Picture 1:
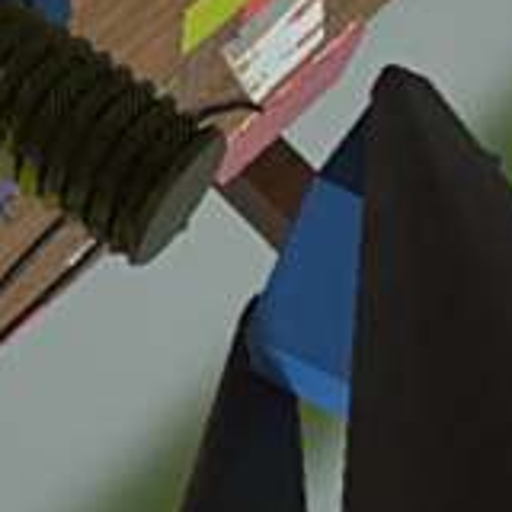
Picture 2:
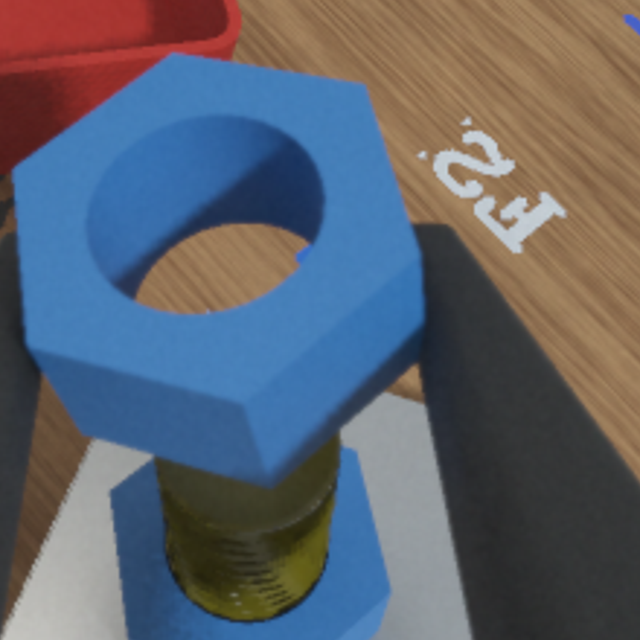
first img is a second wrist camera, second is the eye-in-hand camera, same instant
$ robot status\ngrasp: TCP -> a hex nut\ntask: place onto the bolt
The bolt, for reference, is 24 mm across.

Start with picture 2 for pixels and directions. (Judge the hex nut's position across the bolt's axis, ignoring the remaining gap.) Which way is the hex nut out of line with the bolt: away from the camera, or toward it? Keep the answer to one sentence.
It is out of line away from the camera.
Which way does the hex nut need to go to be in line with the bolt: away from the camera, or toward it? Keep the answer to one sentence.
It needs to go toward the camera.
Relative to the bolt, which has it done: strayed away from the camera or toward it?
away
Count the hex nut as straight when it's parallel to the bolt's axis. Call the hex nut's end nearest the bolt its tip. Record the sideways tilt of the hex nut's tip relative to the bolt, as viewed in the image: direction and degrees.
Right, 9°
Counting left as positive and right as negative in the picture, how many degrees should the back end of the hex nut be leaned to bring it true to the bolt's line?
-9°
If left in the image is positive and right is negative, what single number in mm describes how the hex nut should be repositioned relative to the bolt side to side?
-1 mm
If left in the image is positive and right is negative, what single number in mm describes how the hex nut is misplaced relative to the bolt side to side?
+1 mm
